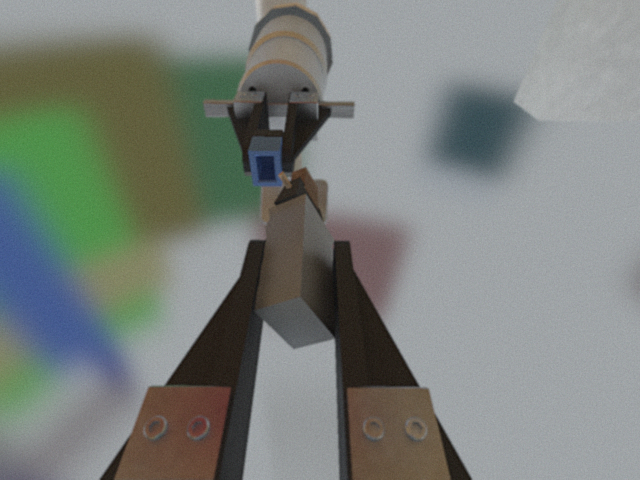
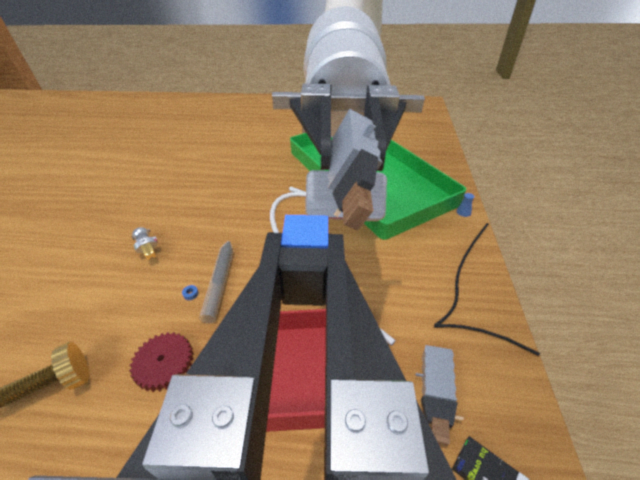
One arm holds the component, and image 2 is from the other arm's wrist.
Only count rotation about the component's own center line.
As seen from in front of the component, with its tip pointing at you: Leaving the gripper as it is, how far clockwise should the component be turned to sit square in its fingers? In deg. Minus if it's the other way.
-26
